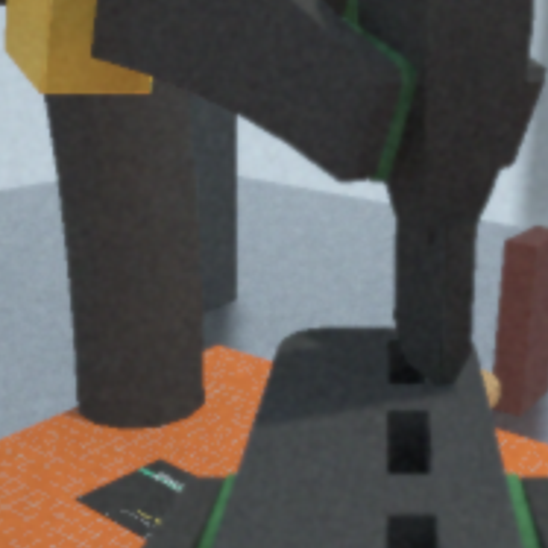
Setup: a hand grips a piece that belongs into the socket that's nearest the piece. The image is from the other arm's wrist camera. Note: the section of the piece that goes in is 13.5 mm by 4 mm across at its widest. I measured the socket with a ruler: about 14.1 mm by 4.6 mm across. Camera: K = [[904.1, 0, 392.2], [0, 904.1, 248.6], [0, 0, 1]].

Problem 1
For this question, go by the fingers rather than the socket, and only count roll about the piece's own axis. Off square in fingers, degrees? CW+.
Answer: +15°
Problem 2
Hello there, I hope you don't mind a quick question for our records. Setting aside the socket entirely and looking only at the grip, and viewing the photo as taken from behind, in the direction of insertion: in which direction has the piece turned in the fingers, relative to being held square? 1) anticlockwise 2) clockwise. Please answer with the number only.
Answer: 2
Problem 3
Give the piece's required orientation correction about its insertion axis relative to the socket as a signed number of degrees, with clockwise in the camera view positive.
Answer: 24°
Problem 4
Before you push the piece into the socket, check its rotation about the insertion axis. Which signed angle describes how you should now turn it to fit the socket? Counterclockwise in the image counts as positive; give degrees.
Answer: -24°
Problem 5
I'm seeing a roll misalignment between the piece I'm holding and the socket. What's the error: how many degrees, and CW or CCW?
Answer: 24° CCW
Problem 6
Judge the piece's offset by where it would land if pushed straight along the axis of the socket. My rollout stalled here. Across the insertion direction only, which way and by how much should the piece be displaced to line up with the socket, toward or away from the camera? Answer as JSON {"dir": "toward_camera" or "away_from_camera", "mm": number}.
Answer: {"dir": "away_from_camera", "mm": 4}
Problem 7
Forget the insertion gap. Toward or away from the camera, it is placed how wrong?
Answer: Too much toward the camera
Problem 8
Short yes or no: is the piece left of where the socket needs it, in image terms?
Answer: No
